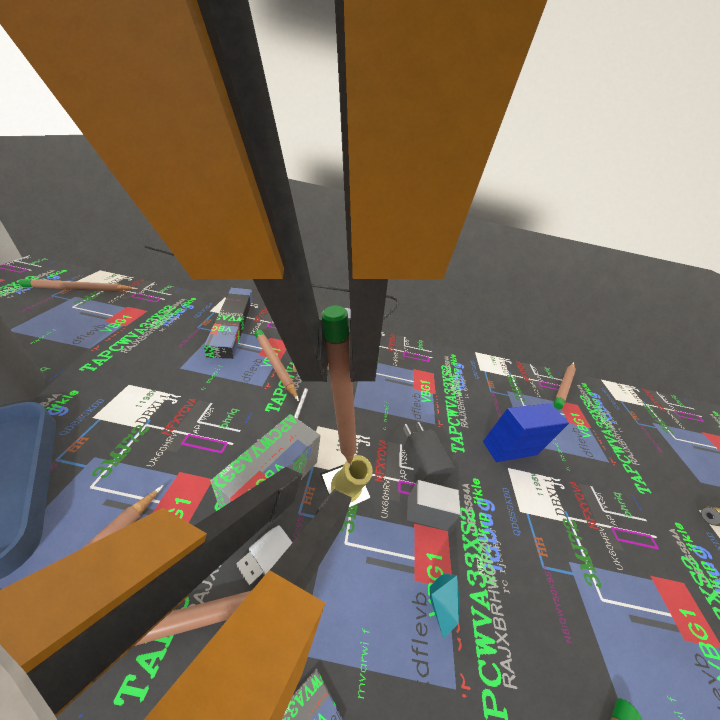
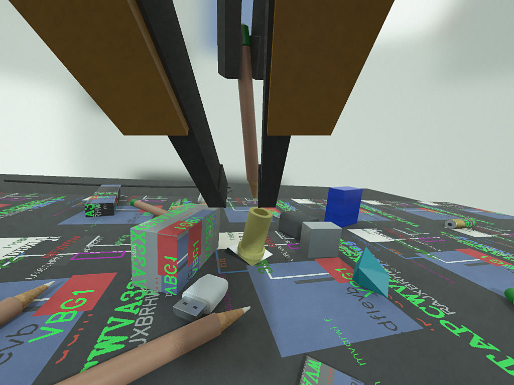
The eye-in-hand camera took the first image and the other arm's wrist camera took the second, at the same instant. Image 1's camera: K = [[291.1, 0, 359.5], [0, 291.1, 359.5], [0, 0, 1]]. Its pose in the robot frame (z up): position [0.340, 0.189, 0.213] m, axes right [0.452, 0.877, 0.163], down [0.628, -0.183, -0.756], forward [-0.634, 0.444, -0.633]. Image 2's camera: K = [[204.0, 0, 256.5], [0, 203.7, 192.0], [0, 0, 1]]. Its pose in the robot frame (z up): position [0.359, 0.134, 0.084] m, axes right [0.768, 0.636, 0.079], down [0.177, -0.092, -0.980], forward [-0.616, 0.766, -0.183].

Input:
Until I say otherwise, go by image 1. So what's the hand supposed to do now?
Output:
Tilt the held part's rear end 16° right and 7° down in the image, pivoting on its leading end. Shift the held part 7.1 mm right. Then push it straight in.
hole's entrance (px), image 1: (358, 469)
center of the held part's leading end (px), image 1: (350, 465)
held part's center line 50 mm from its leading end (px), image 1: (345, 417)
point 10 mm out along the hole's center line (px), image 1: (362, 464)
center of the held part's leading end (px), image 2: (255, 203)
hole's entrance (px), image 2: (261, 211)
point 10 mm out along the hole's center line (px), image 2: (264, 200)
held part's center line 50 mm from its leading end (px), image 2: (249, 136)
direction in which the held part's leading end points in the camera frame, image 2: [0.07, 0.95, 0.31]
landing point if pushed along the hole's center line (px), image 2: (253, 211)
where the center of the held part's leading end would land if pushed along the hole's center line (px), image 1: (347, 468)

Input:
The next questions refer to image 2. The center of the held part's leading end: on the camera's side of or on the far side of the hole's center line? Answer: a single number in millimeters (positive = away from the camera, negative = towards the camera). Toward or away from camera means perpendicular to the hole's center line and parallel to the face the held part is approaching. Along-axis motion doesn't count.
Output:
-3.7

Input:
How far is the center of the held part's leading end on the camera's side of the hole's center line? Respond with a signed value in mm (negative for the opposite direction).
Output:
3.7

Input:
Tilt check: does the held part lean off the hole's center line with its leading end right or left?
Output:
right
